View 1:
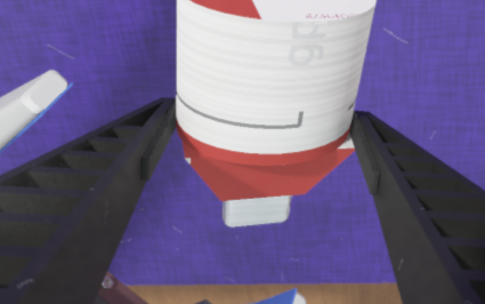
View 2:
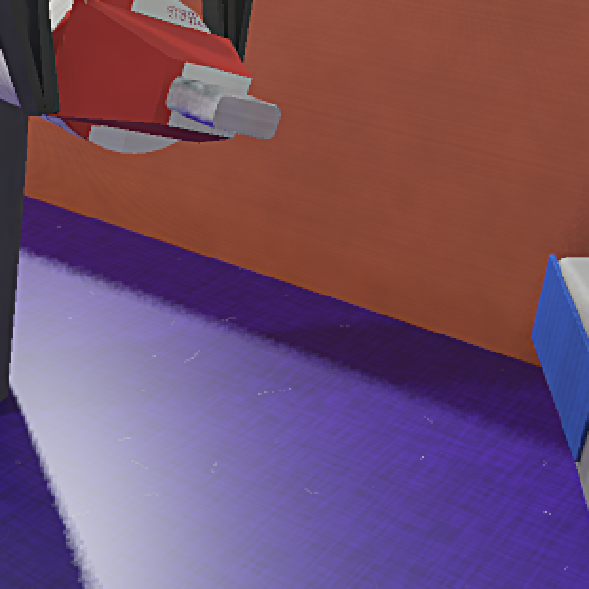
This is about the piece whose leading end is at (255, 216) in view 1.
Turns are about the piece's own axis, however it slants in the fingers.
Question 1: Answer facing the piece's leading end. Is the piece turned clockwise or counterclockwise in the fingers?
Clockwise
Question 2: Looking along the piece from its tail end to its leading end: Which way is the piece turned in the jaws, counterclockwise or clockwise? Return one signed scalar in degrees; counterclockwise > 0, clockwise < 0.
+14
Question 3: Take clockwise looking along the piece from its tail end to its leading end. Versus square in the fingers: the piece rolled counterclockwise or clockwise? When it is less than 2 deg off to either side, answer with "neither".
Counterclockwise
